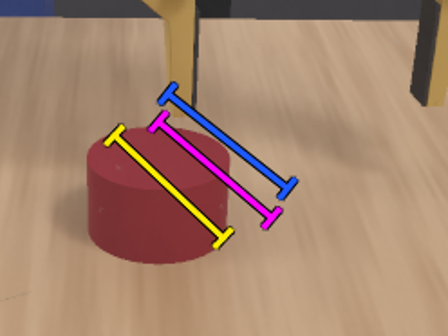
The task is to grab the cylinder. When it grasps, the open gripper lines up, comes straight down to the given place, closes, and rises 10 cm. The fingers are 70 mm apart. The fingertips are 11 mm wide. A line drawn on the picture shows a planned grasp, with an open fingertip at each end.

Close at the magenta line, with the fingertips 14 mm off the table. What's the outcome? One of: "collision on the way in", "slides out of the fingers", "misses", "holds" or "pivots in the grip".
slides out of the fingers
